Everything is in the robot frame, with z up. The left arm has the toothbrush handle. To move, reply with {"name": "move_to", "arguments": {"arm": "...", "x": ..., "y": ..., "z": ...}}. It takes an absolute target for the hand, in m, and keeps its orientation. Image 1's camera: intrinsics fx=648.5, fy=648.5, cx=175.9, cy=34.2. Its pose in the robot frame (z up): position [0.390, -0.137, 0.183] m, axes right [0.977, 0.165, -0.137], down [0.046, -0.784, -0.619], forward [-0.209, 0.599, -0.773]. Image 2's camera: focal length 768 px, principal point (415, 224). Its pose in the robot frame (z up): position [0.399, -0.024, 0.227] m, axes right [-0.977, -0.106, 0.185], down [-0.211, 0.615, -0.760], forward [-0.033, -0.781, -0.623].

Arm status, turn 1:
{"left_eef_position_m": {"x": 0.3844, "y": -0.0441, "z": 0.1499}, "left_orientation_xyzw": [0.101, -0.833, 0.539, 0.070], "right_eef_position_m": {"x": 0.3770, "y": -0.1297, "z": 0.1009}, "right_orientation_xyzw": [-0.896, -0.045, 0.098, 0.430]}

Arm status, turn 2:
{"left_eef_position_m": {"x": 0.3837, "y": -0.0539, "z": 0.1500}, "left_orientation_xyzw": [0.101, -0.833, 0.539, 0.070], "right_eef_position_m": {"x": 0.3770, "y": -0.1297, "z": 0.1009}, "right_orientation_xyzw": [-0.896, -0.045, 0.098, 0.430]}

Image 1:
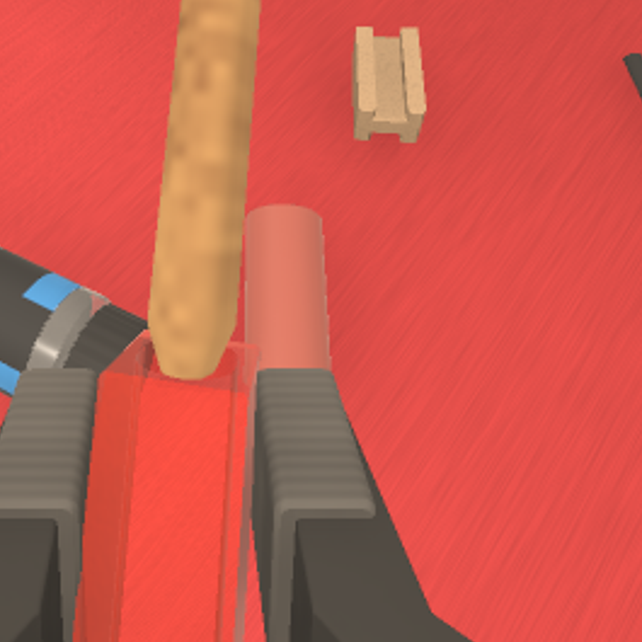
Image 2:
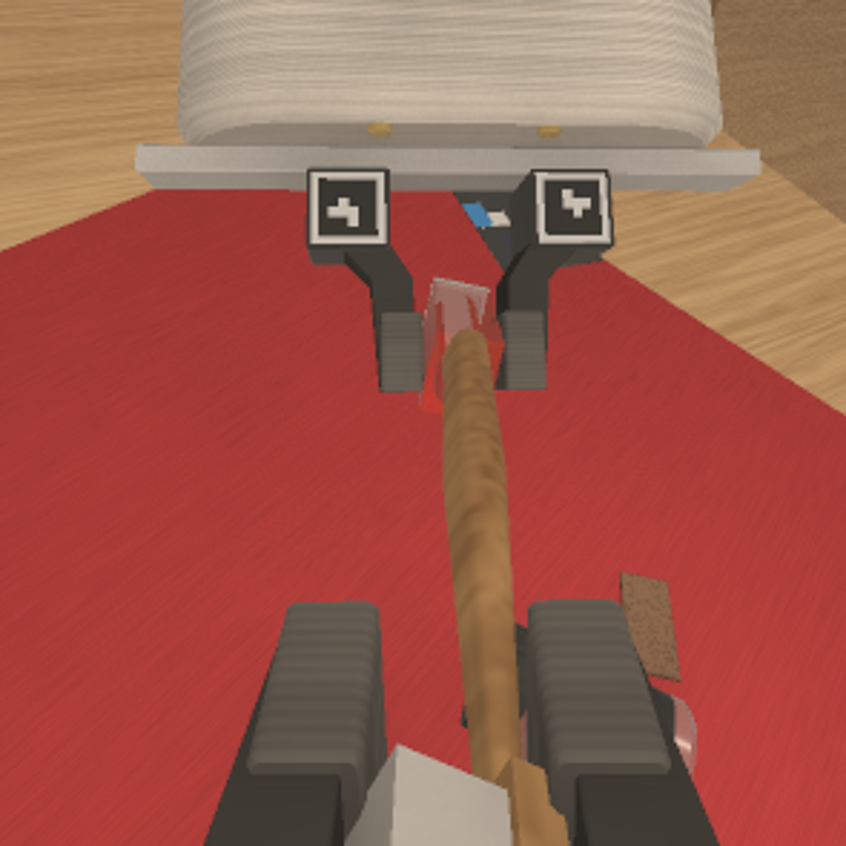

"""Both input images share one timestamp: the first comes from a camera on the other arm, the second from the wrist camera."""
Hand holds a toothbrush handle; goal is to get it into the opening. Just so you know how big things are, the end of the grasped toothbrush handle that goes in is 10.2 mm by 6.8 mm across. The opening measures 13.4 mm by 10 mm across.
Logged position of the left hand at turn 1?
{"x": 0.3844, "y": -0.0441, "z": 0.1499}

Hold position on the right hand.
{"name": "move_to", "arguments": {"arm": "right", "x": 0.3770, "y": -0.1297, "z": 0.1009}}

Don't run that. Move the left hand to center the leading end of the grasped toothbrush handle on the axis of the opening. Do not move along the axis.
{"name": "move_to", "arguments": {"arm": "left", "x": 0.3825, "y": -0.0507, "z": 0.1436}}
